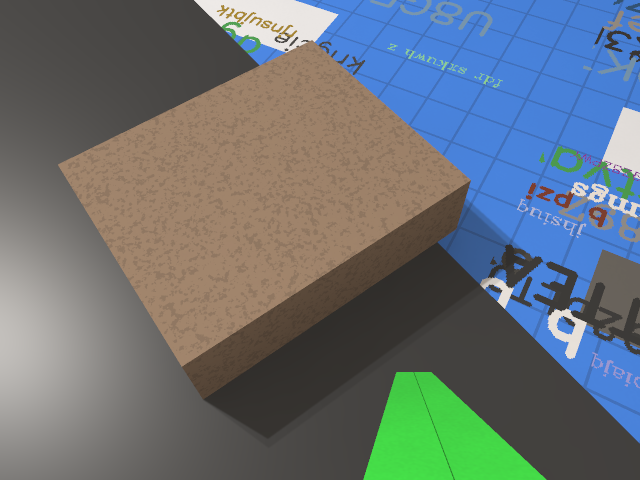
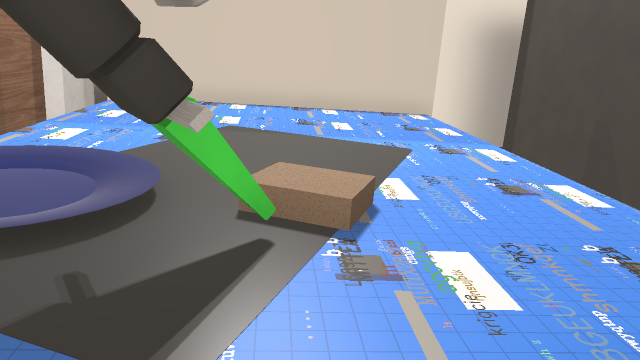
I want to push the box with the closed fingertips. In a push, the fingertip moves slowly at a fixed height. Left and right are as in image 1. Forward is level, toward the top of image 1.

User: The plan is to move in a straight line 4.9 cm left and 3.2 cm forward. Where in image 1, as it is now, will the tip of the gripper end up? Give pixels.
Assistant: [217, 275]

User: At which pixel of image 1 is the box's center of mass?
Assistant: [264, 198]

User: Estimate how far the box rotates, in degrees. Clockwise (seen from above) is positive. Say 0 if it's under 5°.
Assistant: 21

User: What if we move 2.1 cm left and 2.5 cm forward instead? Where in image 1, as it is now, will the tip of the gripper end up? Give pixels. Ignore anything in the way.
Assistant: [322, 295]
